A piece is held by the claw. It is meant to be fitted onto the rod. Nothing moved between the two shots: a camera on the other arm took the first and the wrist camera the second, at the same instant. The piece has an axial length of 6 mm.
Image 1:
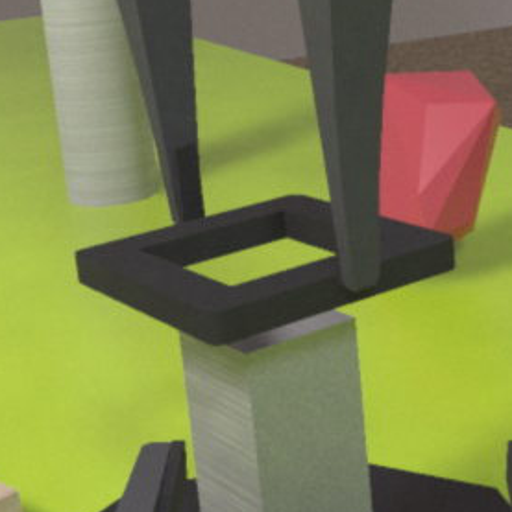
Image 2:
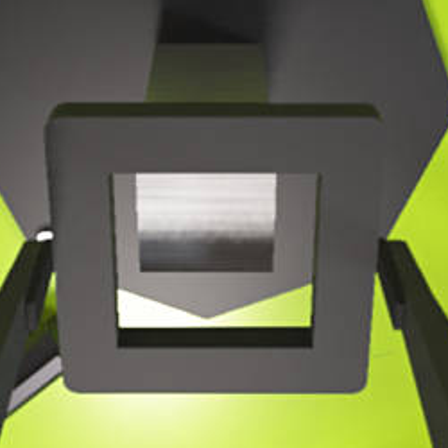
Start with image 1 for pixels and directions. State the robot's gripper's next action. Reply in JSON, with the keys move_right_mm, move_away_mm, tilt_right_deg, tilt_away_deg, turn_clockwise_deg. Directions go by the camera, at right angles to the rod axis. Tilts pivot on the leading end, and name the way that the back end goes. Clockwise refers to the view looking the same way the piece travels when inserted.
{"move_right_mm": -0.5, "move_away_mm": 1.7, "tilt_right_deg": 0, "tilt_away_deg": 0, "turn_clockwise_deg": 0}
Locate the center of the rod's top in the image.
(265, 320)
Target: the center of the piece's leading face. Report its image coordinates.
(263, 275)
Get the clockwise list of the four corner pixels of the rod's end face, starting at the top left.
(177, 322), (282, 290), (355, 317), (245, 354)
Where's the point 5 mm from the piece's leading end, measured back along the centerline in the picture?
(260, 251)
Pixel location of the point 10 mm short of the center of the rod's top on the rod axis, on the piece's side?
(260, 273)
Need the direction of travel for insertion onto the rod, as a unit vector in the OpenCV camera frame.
[0.08, 0.96, 0.25]
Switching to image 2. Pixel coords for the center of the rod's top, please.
(206, 213)
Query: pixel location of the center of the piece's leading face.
(215, 244)
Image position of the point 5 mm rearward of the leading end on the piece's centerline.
(215, 260)
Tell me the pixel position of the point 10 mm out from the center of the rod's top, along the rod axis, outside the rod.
(205, 242)
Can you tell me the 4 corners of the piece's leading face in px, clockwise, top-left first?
(49, 101), (381, 101), (361, 370), (68, 370)
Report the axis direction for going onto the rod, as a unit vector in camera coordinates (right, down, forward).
[0.00, -0.36, 0.93]
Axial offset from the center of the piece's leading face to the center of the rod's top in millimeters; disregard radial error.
10.1 mm
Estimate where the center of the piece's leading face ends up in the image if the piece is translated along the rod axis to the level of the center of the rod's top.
(215, 215)
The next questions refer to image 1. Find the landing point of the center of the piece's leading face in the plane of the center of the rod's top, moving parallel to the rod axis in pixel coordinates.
(268, 322)
